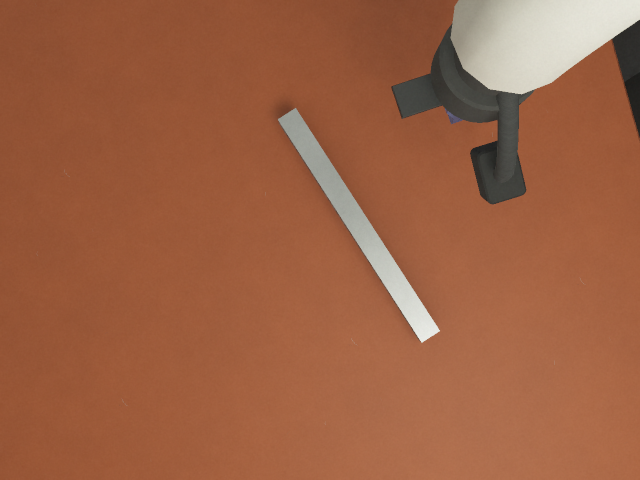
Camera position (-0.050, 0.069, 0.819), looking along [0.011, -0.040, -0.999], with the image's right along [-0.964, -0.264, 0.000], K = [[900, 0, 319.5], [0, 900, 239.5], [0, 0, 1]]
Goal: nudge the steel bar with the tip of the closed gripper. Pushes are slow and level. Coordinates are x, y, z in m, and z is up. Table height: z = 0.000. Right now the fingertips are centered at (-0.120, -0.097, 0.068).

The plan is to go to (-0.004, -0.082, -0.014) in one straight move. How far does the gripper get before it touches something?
About 0.120 m
